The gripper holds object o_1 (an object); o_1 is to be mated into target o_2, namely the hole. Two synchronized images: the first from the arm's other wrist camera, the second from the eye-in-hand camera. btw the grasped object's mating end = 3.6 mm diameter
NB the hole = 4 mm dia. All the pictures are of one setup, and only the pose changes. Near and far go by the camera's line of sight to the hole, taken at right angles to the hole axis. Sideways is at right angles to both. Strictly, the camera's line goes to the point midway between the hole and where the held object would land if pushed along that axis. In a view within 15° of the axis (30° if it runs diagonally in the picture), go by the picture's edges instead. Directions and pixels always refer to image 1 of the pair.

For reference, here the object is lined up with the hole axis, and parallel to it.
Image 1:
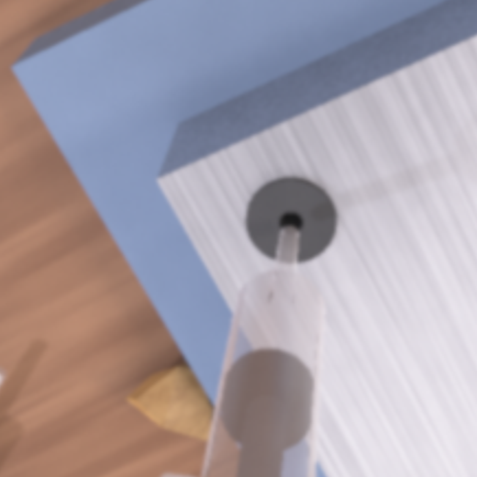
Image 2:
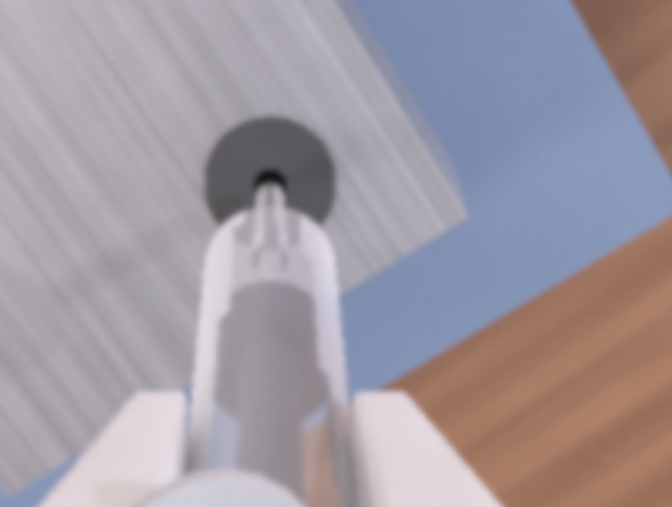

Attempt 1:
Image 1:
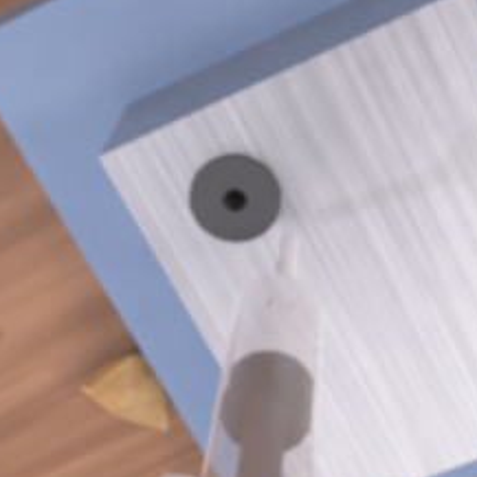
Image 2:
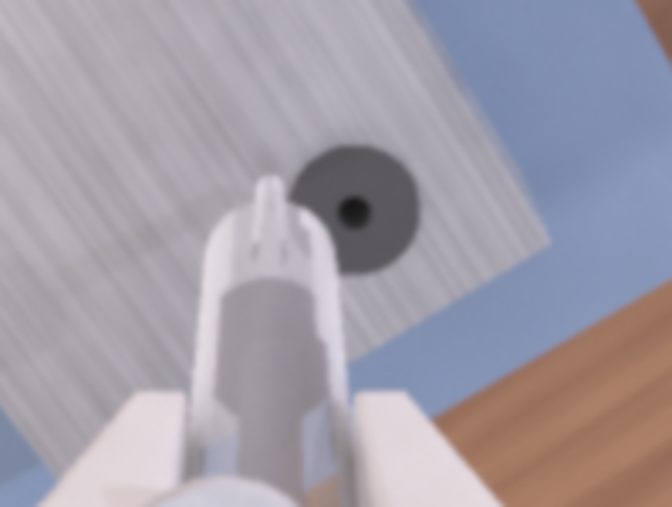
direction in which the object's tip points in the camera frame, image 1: [0.05, -0.40, 0.92]
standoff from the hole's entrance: 0.0038 m

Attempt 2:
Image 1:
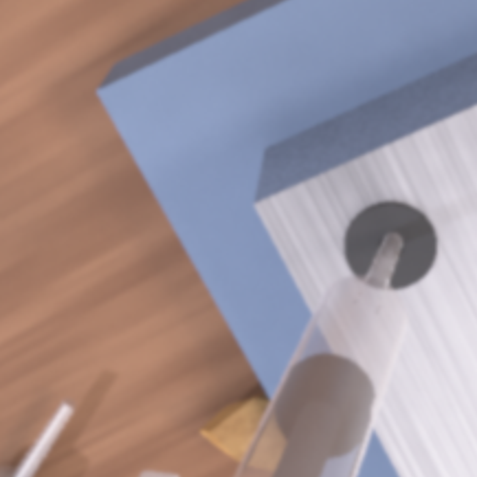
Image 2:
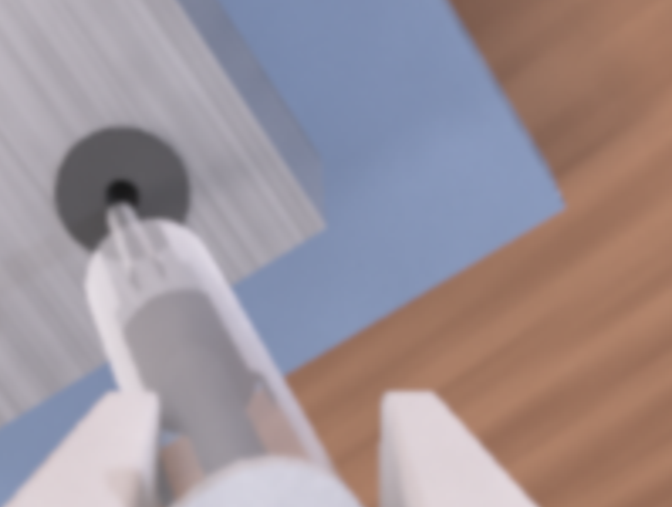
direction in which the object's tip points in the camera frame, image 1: [0.24, -0.40, 0.88]
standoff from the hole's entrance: 0.0013 m

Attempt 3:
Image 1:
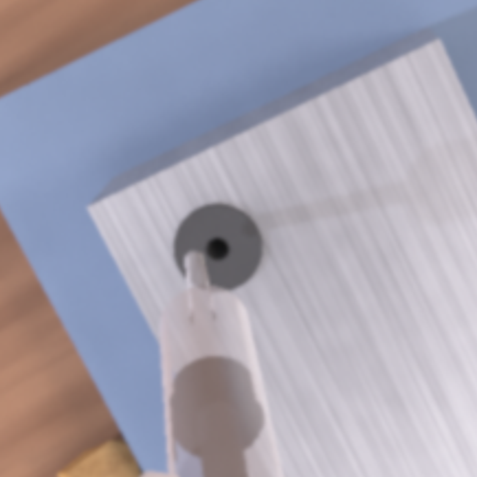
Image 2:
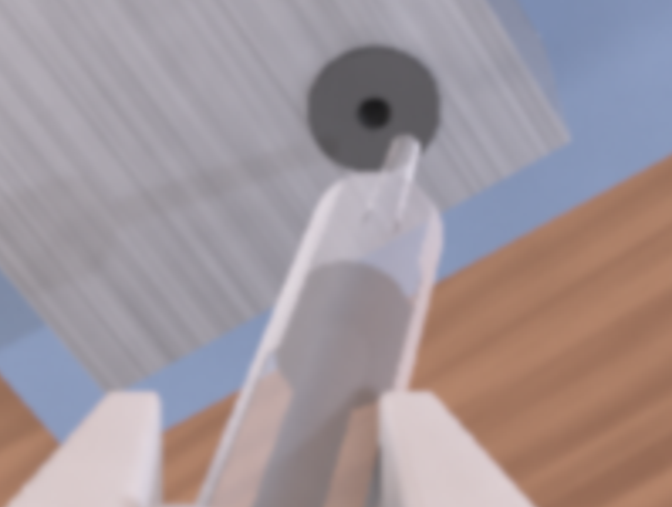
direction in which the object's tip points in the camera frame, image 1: [-0.13, -0.35, 0.93]
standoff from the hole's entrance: 0.0083 m

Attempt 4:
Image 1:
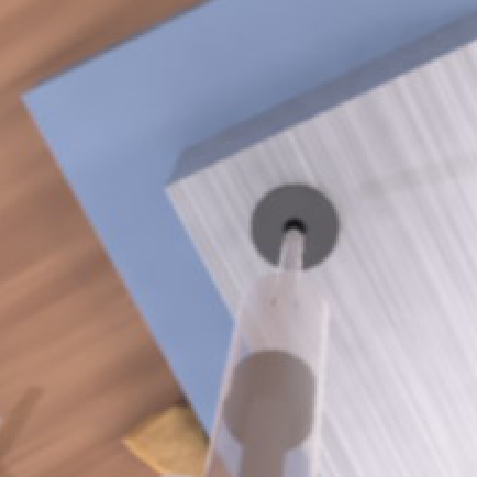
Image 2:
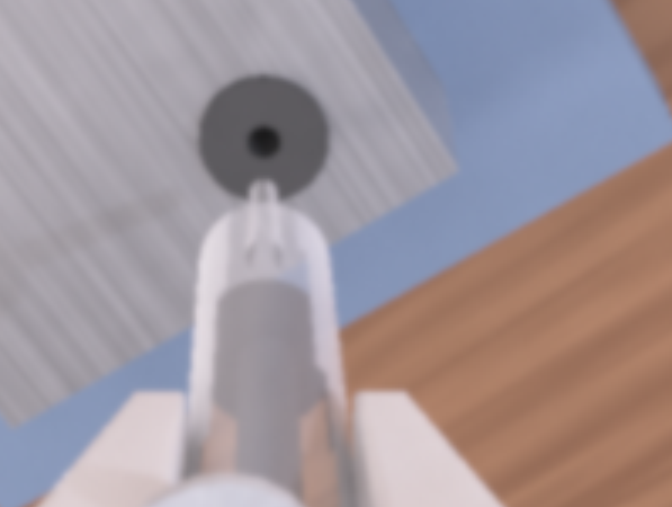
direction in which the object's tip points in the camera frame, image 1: [0.06, -0.40, 0.91]
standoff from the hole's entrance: 0.0102 m

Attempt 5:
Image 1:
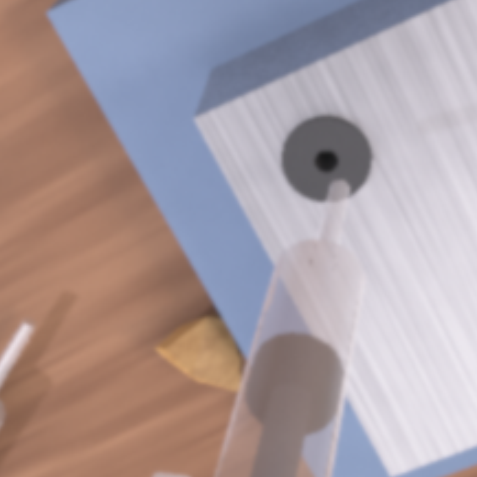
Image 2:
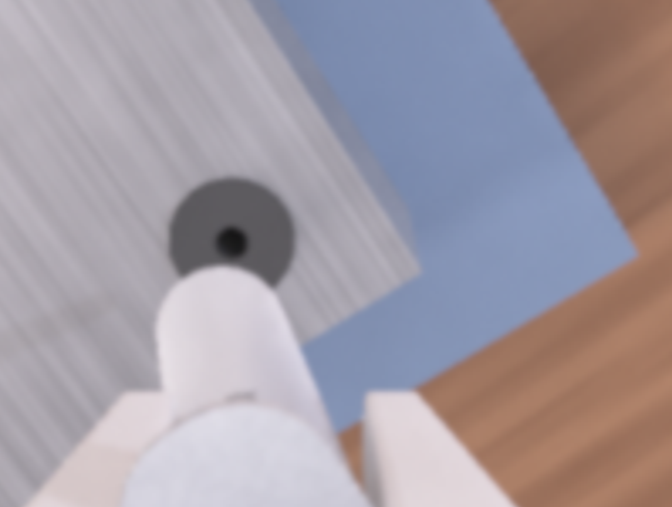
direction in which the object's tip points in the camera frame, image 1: [0.14, -0.52, 0.84]
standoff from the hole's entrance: 0.0121 m
